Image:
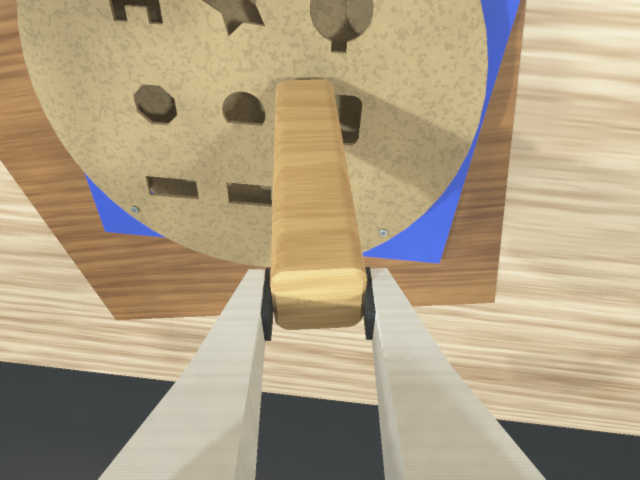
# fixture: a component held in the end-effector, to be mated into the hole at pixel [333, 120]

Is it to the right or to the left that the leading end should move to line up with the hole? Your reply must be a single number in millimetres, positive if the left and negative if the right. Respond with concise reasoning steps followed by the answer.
Leading end at (305, 105), hole at (333, 120)
Gap along the axis ≈ 7.9 mm
Pushed straight in, it lands at (306, 99)
Its miss has a component of 30.4 px to the left
Scale that way ≈ 1.96 px/mm
Offset = 30.4 / 1.96 = 15.5 mm
Answer: -15.5
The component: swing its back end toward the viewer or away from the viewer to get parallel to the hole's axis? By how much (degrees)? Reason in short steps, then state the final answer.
If it were straight, the component would be seen about 25° from end-on
It's seen about 27° from end-on
Its back end leans 27 - 25 = 2° away from the viewer, so its leading end points toward the viewer
Answer: 2° toward
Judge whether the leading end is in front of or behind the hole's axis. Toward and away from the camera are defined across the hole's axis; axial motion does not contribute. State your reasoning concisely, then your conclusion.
Leading end at (305, 105), hole at (333, 120)
Gap along the axis ≈ 7.9 mm
Pushed straight in, it lands at (306, 99)
Its miss has a component of 14.9 px toward the viewer
Scale that way ≈ 1.83 px/mm
Offset = 14.9 / 1.83 = 8.1 mm
Answer: In front
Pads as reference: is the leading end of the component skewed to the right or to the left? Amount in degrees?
3° left
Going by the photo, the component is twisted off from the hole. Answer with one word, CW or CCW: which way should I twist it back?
CW
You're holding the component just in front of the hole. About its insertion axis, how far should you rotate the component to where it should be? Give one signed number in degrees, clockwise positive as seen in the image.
+3°
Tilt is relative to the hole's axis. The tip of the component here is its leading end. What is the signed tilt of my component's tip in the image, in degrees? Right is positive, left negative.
-9°
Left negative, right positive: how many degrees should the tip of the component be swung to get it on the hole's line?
9°
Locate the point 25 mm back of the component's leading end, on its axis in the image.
(307, 132)
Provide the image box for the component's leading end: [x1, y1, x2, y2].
[277, 80, 330, 129]
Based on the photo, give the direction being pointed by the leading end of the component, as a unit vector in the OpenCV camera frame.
[-0.06, -0.69, 0.72]
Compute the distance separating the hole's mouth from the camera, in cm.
24.1 cm
